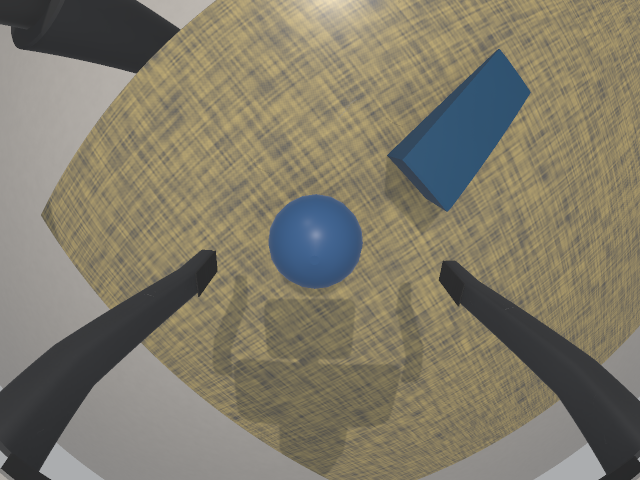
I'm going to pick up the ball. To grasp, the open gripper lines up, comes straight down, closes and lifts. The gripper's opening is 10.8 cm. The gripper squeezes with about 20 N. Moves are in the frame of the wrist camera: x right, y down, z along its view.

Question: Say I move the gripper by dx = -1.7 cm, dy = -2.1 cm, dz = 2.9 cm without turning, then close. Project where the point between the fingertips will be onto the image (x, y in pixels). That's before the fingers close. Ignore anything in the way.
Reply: (298, 225)

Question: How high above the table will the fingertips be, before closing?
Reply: 3.1 cm

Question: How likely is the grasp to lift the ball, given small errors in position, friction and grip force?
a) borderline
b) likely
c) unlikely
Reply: b
